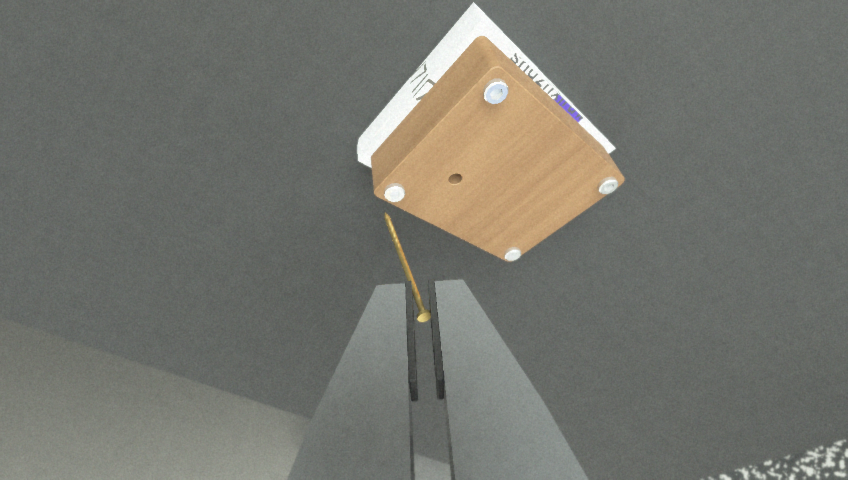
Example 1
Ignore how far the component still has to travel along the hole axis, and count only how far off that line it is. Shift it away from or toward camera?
Toward

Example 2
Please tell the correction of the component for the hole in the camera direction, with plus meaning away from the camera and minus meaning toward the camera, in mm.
-5.7 mm

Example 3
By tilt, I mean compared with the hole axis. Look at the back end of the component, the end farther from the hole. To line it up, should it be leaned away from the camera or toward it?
Away

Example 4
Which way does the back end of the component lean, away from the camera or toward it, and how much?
Toward the camera, 2.6 degrees.

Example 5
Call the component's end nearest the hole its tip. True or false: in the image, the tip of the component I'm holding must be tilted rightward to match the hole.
True

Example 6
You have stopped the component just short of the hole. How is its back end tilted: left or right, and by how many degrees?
Right, 9.8°

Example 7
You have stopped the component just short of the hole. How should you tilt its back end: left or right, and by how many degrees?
Left, 9.8°

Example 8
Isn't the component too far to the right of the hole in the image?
No

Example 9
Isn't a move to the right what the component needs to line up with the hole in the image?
Yes

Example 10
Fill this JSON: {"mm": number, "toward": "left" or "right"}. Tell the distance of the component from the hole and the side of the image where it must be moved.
{"mm": 25.0, "toward": "right"}
